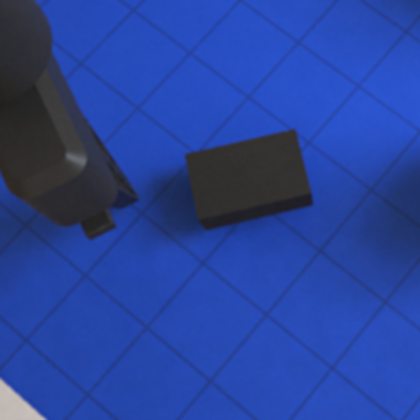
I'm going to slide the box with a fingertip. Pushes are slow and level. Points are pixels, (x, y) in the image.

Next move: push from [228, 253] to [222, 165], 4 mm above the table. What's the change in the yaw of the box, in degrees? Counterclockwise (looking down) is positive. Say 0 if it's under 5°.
-53
